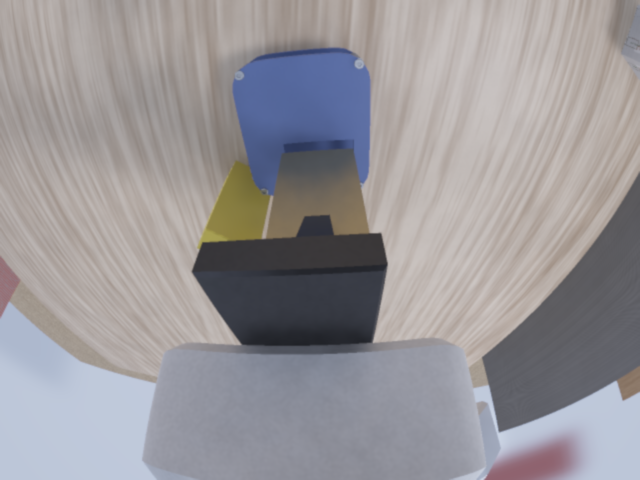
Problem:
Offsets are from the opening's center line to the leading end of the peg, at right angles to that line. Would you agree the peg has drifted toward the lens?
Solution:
No
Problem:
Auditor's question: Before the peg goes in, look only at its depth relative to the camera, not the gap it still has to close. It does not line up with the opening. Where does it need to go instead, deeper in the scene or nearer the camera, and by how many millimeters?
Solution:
Nearer the camera, 2 mm
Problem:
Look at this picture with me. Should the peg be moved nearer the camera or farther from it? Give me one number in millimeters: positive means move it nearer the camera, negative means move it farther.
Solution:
+2 mm
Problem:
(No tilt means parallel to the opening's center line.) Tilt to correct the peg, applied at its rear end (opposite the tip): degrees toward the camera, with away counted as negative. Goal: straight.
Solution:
2°
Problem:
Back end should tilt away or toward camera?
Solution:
toward
